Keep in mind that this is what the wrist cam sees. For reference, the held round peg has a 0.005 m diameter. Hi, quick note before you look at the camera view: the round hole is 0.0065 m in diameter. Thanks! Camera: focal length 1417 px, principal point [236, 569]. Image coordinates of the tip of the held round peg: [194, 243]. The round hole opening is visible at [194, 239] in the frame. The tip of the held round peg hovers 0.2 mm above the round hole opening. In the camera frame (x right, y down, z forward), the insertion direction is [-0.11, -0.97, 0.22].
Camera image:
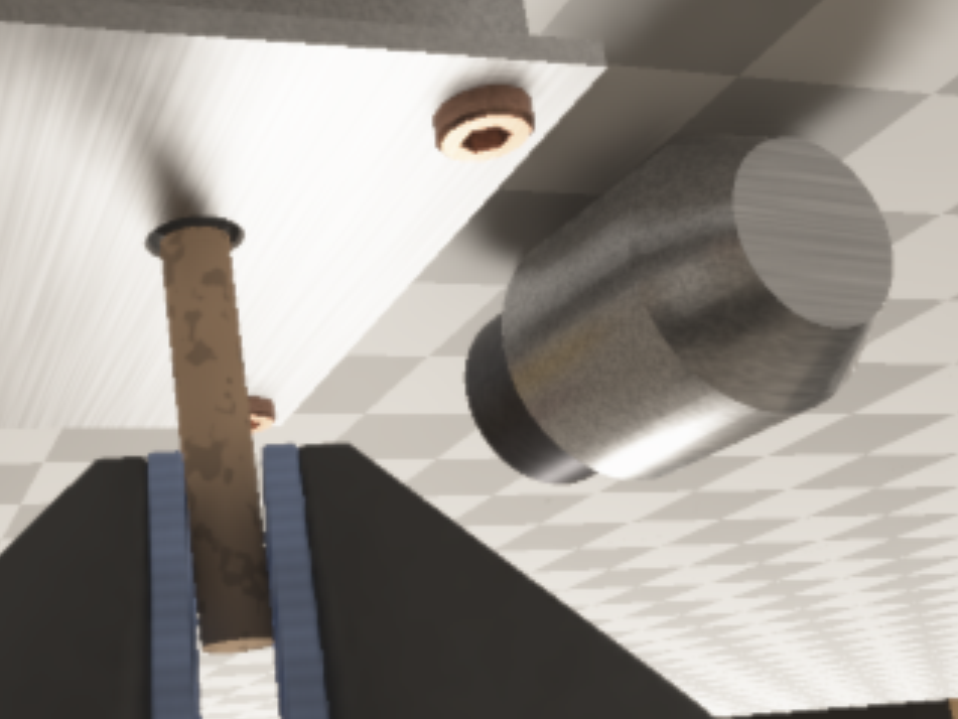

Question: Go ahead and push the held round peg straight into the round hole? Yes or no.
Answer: Yes. It's lined up and straight, so push it straight in.

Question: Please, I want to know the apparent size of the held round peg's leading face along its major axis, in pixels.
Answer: 70

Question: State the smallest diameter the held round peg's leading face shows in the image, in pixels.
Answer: 32

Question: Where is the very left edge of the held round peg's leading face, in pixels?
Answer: [159, 247]

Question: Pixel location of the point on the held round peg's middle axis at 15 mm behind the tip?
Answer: [216, 444]

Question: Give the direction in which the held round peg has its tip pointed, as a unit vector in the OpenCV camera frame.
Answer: [-0.11, -0.97, 0.23]

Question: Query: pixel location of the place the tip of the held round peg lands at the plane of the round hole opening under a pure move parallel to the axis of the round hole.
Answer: [194, 241]

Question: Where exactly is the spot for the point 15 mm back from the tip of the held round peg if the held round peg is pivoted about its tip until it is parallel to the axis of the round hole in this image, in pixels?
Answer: [216, 445]
